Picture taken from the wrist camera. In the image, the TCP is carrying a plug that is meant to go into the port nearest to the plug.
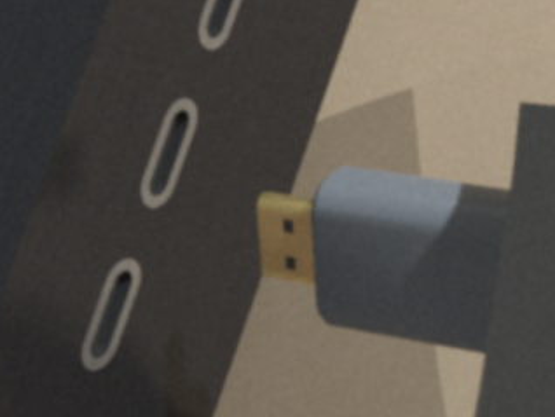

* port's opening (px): (169, 152)
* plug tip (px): (264, 234)
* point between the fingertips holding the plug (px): (540, 258)
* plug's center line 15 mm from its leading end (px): (412, 258)
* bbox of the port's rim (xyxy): [148, 109, 189, 196]
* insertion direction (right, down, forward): [-0.87, -0.23, 0.44]
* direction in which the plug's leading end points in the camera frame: [-0.93, -0.10, 0.36]
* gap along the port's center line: 11.9 mm
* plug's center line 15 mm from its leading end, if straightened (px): (402, 282)
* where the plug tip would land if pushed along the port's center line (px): (163, 198)
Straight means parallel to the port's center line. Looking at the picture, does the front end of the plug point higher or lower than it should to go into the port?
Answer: lower
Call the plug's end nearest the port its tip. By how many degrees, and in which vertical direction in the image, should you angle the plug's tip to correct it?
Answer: 9° up
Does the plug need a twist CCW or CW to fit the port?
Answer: It needs a 31° twist CW.
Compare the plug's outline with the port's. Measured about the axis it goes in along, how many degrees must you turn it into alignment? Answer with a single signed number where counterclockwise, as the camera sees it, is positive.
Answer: -31 degrees
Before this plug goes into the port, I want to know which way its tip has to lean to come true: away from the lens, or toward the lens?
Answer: Away from the lens
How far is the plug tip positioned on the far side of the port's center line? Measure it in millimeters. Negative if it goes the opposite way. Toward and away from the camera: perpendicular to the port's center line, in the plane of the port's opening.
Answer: 1.6
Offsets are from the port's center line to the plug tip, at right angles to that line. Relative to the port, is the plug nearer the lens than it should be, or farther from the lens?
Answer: Farther
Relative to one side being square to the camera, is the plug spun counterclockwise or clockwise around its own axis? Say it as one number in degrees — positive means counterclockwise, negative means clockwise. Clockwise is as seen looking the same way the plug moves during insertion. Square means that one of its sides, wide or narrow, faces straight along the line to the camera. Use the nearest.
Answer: 28
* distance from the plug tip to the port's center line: 4.5 mm
